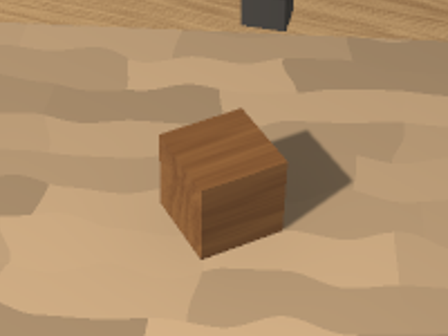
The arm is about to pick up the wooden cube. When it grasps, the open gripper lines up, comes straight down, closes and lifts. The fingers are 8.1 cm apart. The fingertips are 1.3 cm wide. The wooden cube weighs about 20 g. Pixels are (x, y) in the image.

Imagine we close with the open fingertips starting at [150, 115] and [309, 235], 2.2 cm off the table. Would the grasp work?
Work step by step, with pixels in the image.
Way in: clear.
The fingers overlap it by 1.0 cm from their tips.
Width at the pads: 3.5 cm
Once gripped, the pads press on it about 10° from head-on.
Weight: about 20 g
Center of mass: [221, 183], 0.0 cm horizontally from the middle of where it's gripped
The pads can hold that.
Answer: Yes.
